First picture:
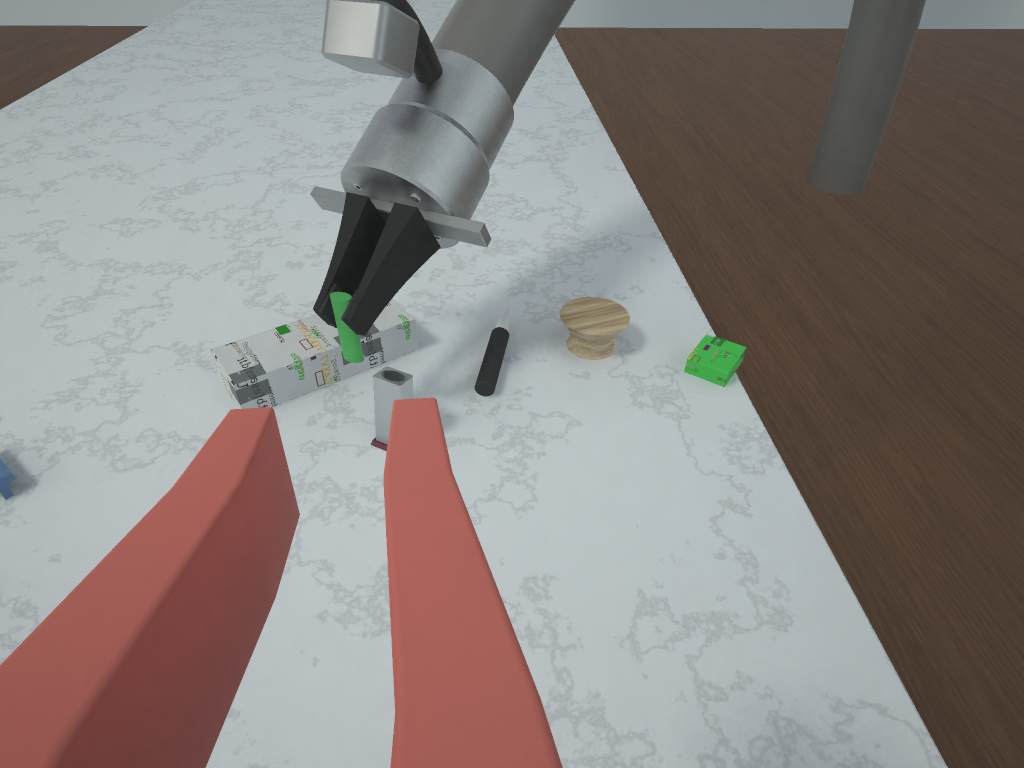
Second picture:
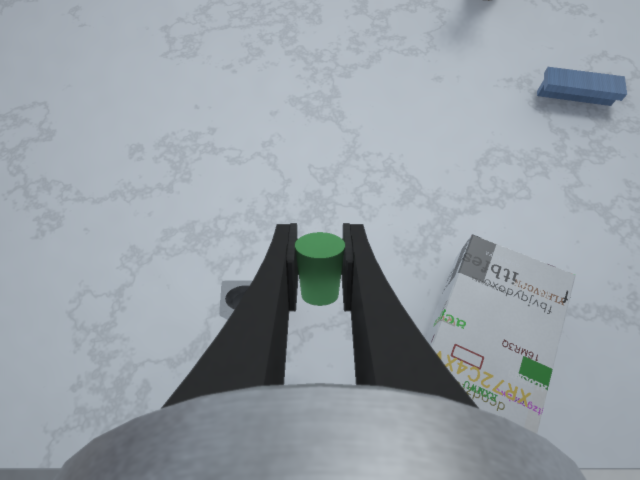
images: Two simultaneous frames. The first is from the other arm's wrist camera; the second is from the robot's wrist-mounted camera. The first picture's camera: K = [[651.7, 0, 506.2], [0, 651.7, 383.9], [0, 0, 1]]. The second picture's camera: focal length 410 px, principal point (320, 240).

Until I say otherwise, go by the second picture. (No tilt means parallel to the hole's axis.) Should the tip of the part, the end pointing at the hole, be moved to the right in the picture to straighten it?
Yes

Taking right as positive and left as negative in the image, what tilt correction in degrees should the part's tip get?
2°

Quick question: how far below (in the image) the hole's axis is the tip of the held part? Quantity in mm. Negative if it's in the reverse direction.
-0.4

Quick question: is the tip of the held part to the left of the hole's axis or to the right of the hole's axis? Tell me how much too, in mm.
24.2 mm right

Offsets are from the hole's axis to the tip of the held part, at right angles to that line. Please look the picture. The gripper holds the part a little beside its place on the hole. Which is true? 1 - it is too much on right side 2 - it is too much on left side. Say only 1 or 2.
1

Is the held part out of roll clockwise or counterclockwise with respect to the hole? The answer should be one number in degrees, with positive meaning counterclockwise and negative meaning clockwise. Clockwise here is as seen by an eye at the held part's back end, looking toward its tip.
0

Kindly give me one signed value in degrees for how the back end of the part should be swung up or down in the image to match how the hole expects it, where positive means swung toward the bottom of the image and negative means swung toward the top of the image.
+9°

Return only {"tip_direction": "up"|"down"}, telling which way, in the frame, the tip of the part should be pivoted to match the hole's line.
{"tip_direction": "up"}
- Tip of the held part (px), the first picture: (353, 358)
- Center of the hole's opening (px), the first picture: (393, 375)
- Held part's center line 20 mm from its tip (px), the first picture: (346, 325)
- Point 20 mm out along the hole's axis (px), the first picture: (392, 340)
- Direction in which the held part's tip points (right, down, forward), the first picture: [0.02, 0.77, 0.64]
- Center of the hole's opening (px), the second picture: (245, 298)
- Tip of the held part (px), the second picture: (319, 295)
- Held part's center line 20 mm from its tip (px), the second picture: (319, 271)
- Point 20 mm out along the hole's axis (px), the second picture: (231, 285)
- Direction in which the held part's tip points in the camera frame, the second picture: [0.00, 0.45, 0.89]
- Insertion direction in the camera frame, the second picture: [0.03, 0.31, 0.95]
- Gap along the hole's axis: 2.3 mm
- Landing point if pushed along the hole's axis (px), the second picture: (320, 296)
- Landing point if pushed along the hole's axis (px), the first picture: (354, 362)

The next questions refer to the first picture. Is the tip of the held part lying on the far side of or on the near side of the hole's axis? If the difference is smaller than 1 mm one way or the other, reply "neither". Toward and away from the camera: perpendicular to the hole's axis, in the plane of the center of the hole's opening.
Far side

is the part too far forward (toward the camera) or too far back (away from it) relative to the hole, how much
too far back, 14.7 mm

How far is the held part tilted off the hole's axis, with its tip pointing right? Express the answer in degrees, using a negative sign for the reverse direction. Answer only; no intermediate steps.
7

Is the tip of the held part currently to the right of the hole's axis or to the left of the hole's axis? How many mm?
19.2 mm left

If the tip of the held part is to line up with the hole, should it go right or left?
Right
